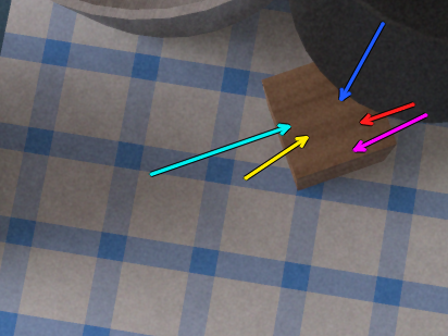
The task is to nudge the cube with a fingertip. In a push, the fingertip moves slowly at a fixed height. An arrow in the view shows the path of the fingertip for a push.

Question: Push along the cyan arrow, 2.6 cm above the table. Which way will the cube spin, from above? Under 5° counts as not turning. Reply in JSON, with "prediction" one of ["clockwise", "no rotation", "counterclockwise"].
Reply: {"prediction": "no rotation"}
